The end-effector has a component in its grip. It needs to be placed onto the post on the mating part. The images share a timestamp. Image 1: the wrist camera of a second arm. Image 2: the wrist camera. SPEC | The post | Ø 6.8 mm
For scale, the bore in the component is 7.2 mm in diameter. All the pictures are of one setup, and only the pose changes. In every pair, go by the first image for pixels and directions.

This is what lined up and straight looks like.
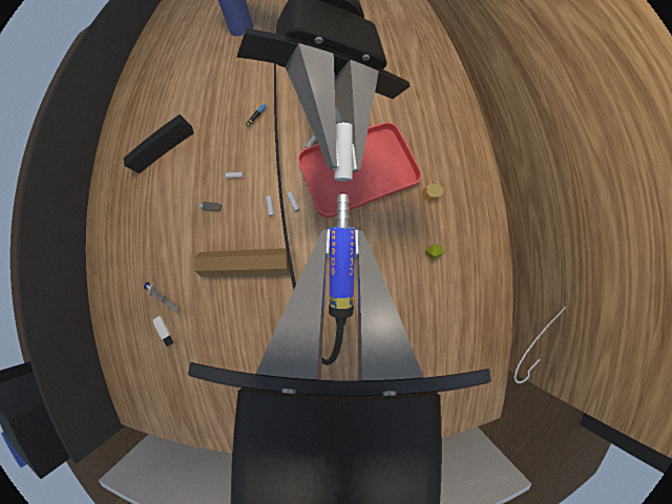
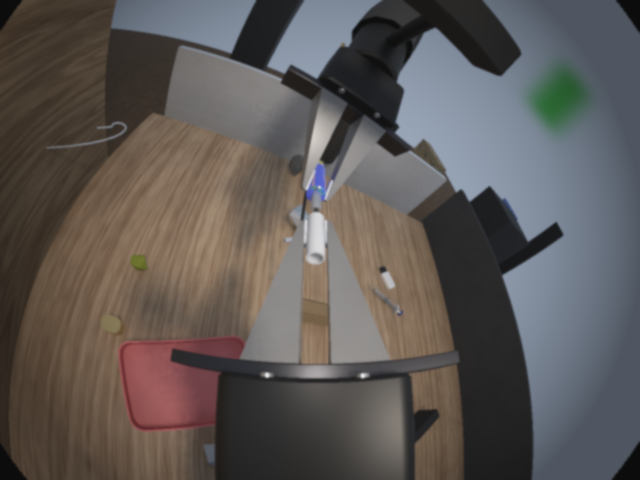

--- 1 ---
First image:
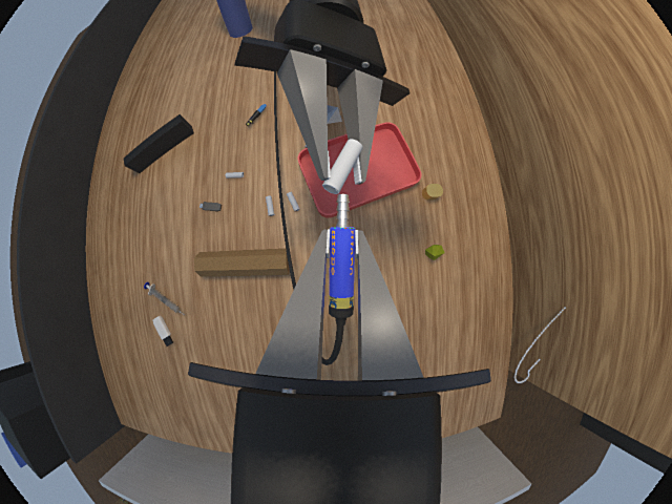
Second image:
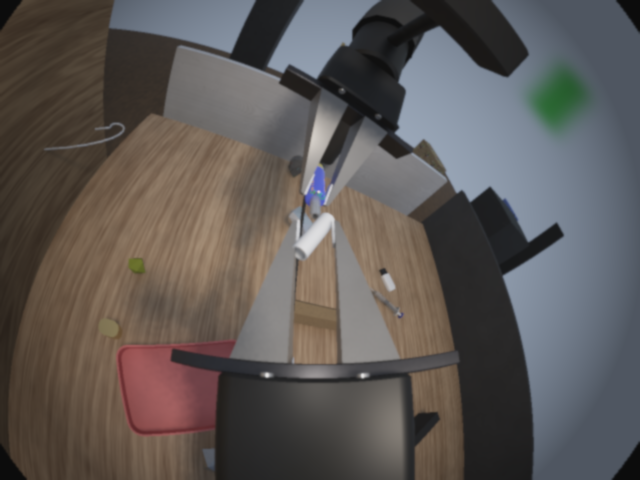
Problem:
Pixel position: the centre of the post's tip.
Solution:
x=343, y=194
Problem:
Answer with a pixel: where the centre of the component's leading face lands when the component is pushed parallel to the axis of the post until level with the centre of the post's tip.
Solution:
x=330, y=193

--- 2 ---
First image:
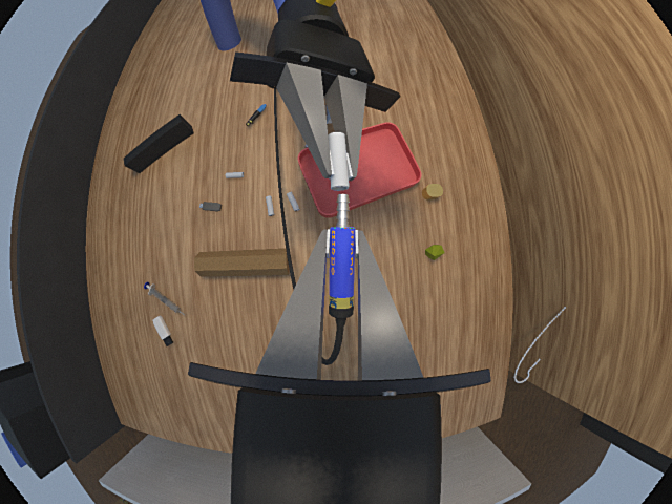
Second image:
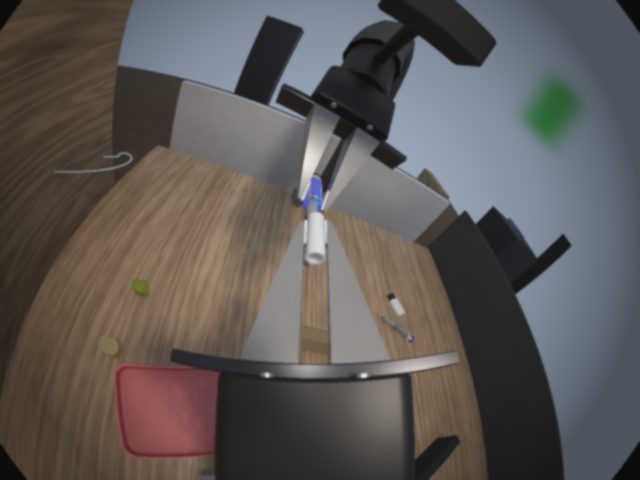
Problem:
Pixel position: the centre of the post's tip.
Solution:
x=343, y=194
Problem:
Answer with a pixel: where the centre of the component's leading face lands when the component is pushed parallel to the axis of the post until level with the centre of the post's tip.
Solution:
x=340, y=194

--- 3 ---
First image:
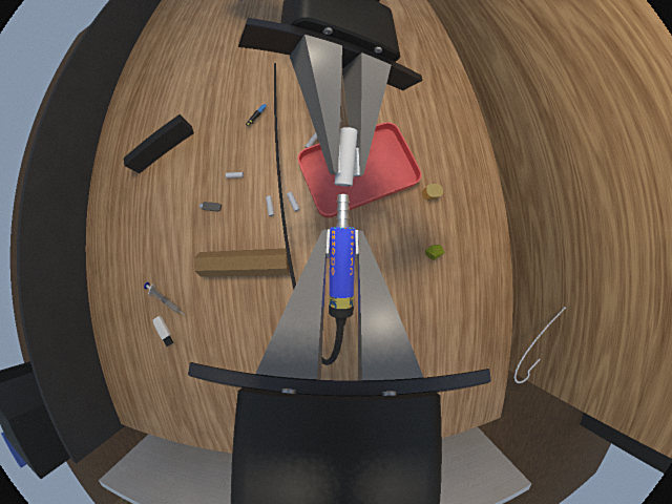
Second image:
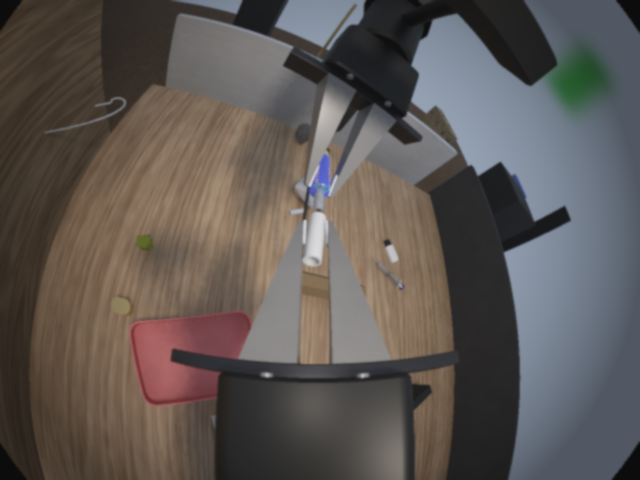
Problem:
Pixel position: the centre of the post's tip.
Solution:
x=343, y=194
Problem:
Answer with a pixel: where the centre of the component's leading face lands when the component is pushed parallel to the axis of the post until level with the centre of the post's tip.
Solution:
x=343, y=194
